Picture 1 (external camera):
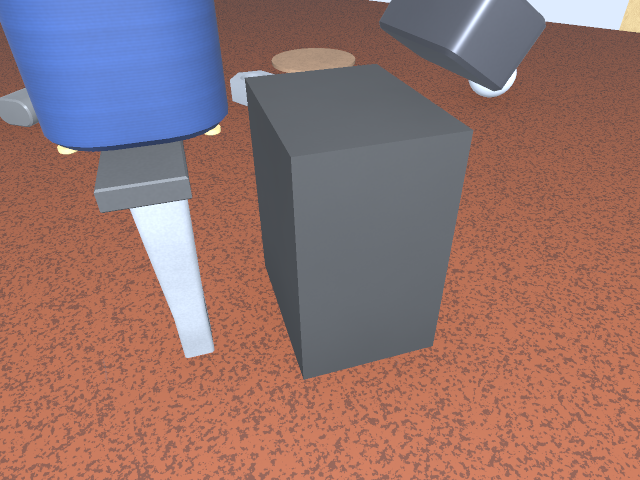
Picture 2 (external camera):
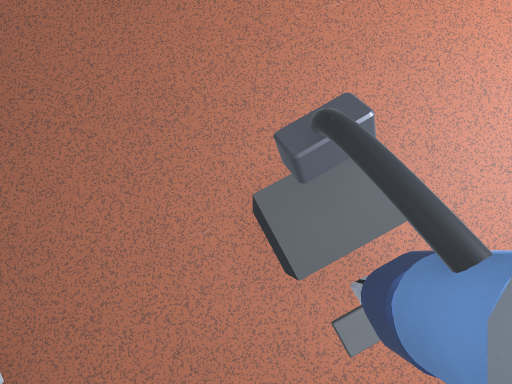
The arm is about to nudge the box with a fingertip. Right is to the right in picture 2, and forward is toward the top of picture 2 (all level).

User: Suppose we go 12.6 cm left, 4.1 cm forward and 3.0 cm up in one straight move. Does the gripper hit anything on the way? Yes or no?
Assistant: Yes
